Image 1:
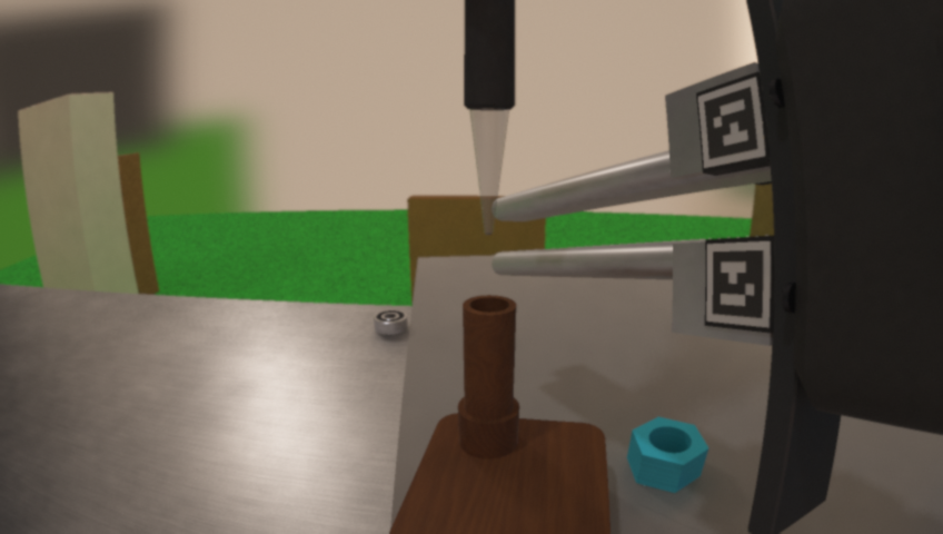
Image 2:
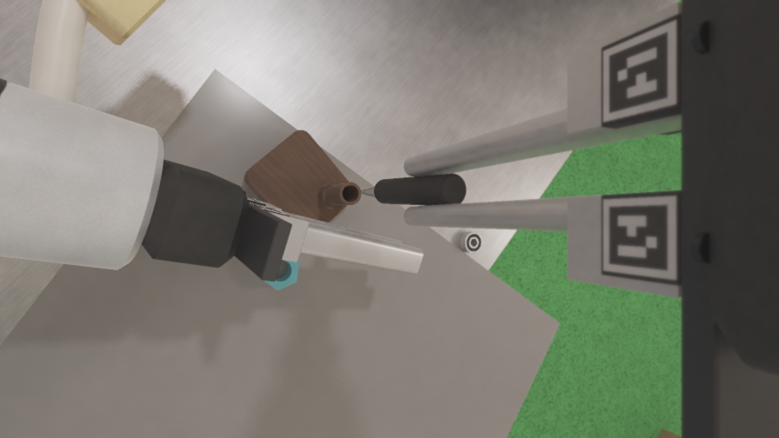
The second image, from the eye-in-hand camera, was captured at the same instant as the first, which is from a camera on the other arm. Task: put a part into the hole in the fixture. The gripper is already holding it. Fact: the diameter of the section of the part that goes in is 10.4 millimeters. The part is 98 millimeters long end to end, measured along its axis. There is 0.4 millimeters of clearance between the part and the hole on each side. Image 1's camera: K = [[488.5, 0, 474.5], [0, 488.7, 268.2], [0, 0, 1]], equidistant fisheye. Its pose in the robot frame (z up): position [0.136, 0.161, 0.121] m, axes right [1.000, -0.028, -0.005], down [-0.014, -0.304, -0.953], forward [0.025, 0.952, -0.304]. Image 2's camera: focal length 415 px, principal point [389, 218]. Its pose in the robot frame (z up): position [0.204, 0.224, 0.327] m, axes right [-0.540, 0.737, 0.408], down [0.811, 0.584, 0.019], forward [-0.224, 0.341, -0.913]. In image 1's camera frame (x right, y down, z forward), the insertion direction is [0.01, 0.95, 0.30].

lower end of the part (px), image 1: [488, 233]
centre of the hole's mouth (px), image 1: [489, 304]
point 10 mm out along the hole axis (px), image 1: [489, 270]
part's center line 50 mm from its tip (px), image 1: [489, 44]
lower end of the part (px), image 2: [361, 191]
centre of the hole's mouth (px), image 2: [350, 193]
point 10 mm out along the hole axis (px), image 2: [355, 193]
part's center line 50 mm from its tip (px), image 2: [398, 191]
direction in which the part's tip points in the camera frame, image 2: [-0.43, -0.05, 0.90]
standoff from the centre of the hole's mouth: 20.3 mm
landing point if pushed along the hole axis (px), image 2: [350, 193]
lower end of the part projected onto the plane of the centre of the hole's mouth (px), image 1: [488, 304]

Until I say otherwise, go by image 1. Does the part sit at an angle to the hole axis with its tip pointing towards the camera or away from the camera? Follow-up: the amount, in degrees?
towards, 2 degrees

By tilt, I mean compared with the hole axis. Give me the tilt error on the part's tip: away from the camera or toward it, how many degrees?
Toward the camera, 2°

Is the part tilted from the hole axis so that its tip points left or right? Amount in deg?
0 degrees

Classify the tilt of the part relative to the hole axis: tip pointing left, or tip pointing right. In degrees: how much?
0 degrees
